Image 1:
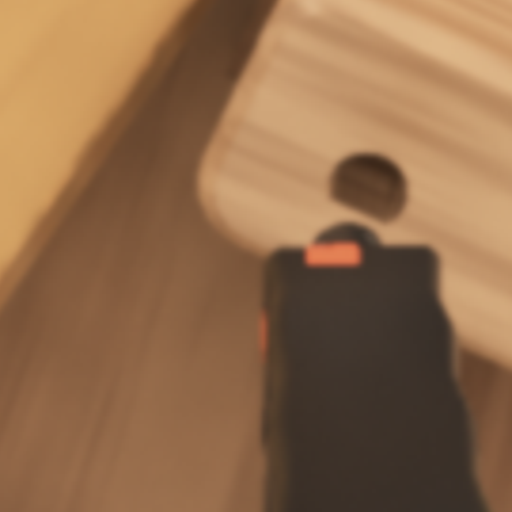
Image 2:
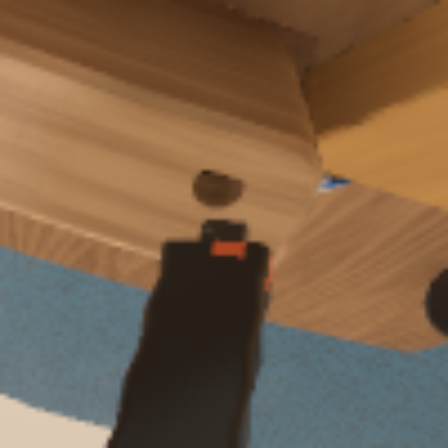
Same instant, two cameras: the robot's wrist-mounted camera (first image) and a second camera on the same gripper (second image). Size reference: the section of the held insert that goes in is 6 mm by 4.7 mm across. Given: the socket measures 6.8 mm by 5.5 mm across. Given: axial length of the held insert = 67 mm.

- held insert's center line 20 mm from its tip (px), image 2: [205, 325]
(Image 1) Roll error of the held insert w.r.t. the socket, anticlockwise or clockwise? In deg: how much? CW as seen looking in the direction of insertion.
anticlockwise, 23°
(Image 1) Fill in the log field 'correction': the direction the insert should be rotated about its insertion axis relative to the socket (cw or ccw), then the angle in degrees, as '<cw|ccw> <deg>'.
cw 23
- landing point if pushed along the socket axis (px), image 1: [365, 194]
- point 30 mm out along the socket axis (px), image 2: [234, 311]
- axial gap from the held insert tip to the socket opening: 12.2 mm
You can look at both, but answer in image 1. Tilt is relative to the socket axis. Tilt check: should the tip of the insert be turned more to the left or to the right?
right
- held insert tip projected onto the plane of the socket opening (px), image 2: [219, 185]
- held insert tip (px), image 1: [346, 257]
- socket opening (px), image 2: [218, 187]
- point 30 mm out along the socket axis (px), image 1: [314, 364]
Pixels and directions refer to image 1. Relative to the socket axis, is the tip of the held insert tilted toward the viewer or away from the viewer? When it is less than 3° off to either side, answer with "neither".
away
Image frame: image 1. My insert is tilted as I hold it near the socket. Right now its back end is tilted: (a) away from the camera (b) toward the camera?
b
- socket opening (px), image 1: [367, 190]
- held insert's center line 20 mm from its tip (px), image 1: [358, 373]
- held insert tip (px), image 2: [225, 230]
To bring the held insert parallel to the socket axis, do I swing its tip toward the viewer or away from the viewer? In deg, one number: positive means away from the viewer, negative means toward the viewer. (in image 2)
1
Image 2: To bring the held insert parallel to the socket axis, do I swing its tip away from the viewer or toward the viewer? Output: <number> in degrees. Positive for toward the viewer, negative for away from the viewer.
-1
